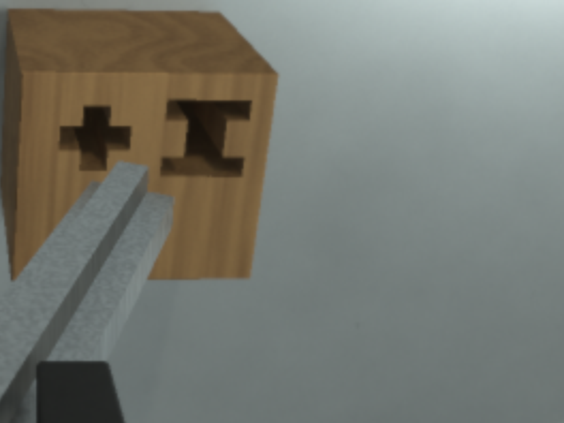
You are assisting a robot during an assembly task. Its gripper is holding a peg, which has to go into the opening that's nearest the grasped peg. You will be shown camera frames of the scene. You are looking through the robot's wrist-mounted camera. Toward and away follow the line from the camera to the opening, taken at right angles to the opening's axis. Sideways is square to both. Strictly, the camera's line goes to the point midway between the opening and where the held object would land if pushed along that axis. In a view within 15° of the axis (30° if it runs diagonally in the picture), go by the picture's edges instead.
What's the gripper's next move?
Swing the peg's rear end 23° to the right and 16° further from the camera, pivoting on its tip. Twist it 2° clockwise, as seen from its rear end. Move the peg 2 mm to the left and 2 mm further from the camera. Then slide it straight in.

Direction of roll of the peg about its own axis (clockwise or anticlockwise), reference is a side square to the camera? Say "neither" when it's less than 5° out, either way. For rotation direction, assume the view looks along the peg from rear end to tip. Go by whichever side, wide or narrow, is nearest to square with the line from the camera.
Anticlockwise

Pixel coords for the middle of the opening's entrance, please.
(95, 138)

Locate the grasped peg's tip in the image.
(131, 203)

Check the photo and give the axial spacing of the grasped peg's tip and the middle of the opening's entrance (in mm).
32

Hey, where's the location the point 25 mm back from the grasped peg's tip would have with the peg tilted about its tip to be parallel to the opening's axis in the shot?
(163, 286)

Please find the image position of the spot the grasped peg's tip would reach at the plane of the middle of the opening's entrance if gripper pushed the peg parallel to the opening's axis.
(102, 126)
